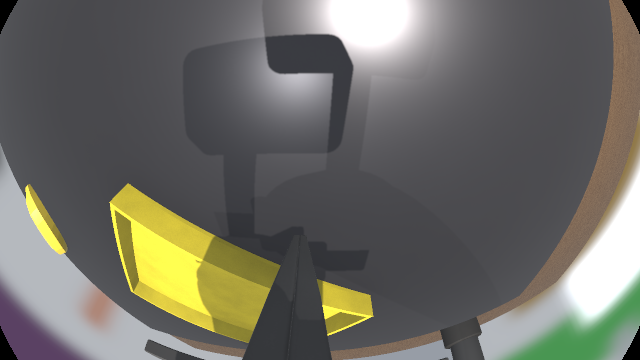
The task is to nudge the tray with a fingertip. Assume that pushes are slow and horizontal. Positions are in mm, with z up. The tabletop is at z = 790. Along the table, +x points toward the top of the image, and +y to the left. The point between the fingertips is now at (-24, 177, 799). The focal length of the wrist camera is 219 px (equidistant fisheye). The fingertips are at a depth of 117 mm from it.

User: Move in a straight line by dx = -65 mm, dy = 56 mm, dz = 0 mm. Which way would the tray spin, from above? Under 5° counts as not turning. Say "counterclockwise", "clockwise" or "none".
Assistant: none

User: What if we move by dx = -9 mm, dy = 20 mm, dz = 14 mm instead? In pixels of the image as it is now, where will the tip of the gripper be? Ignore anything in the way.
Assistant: (264, 268)

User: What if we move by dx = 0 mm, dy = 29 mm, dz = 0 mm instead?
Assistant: (250, 237)

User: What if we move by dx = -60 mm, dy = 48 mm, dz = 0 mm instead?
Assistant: (244, 286)

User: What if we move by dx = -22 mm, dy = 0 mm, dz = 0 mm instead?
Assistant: (302, 262)
